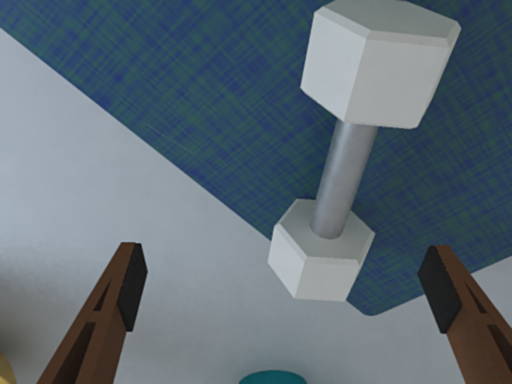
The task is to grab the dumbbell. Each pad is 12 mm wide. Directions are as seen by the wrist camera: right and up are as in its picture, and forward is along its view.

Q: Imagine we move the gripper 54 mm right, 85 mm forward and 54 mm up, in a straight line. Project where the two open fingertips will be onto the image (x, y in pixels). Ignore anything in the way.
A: (302, 119) and (460, 121)

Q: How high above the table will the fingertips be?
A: 60 mm

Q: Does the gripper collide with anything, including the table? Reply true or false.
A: false

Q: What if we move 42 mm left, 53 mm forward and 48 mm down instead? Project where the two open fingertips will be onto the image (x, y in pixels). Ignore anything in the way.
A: (78, 351) and (269, 352)

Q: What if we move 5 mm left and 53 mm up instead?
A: (126, 69) and (403, 73)

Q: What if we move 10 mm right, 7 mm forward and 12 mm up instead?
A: (183, 214) and (444, 217)

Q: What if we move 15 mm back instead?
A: (128, 265) and (448, 268)

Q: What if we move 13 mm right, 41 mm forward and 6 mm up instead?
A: (207, 225) and (412, 227)

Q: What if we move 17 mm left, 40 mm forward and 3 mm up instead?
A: (130, 233) and (336, 235)
